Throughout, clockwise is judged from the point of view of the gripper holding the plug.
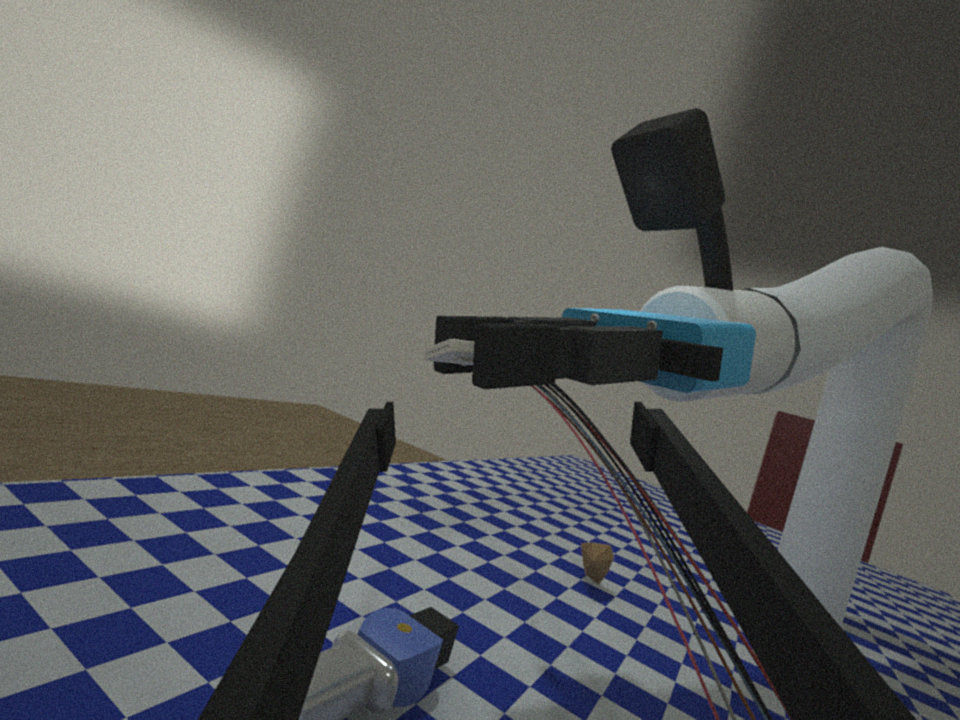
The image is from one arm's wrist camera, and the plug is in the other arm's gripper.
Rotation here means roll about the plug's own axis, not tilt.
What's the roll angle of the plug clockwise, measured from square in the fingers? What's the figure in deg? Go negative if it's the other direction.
19.5
